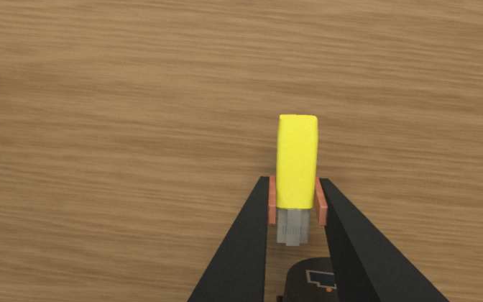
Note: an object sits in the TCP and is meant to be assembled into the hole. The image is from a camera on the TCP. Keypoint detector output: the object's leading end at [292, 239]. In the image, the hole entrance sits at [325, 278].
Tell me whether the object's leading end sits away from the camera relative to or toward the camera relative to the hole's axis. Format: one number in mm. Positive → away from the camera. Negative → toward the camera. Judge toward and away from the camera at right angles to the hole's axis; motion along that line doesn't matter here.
3.6
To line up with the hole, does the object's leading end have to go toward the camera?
yes
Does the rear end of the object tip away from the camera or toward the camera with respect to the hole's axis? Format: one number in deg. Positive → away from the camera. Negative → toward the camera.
-5
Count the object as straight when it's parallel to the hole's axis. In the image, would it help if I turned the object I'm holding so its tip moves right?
No
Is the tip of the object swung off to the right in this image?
Yes.
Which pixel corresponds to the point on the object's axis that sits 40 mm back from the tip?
[297, 137]
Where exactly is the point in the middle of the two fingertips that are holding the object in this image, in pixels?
[293, 184]
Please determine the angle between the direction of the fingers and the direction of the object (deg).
90°
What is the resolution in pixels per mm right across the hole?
2.7
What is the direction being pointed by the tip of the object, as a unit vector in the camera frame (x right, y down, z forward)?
[-0.03, 0.94, 0.33]
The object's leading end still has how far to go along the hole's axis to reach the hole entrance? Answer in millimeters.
11.4 mm
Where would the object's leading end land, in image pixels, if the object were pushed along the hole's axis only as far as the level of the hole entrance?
[287, 266]
